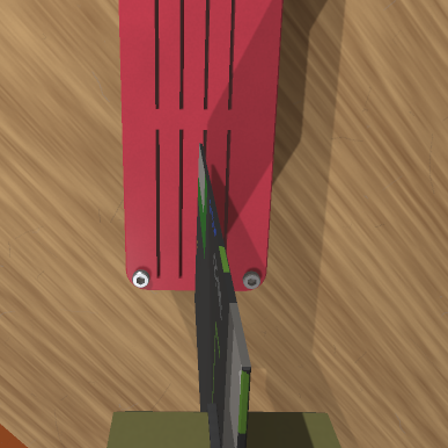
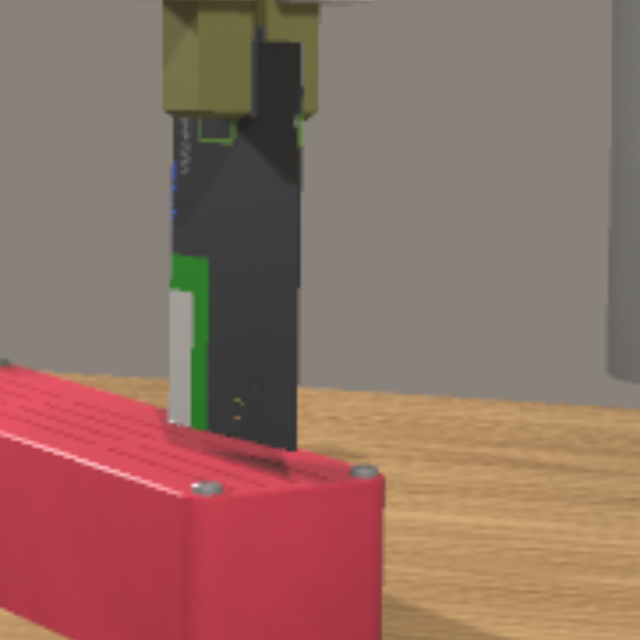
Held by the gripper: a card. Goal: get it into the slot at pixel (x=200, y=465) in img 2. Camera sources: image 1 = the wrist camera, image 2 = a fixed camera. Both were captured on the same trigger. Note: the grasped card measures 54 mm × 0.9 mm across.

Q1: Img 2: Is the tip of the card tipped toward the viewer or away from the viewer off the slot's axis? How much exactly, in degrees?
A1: toward, 2°

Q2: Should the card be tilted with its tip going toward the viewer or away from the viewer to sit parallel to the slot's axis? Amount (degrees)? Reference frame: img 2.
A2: away, 2°

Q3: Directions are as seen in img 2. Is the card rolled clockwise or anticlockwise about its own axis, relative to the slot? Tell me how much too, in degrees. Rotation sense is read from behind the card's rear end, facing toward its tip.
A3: clockwise, 1°

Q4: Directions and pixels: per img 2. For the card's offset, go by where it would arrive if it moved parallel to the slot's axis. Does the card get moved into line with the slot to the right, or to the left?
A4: left
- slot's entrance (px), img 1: (180, 207)
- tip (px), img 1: (198, 223)
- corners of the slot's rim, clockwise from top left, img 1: (179, 132), (183, 132), (182, 276), (178, 275)
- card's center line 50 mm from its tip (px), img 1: (209, 337)
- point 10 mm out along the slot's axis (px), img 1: (180, 221)
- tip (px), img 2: (230, 437)
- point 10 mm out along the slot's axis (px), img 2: (200, 420)
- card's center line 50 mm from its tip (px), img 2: (234, 207)
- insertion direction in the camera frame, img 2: [-0.03, 0.99, 0.10]
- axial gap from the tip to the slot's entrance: 6.2 mm
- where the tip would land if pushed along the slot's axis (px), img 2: (229, 465)
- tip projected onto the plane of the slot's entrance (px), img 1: (197, 215)

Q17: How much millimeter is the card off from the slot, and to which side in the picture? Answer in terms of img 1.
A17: 5.8 mm to the right
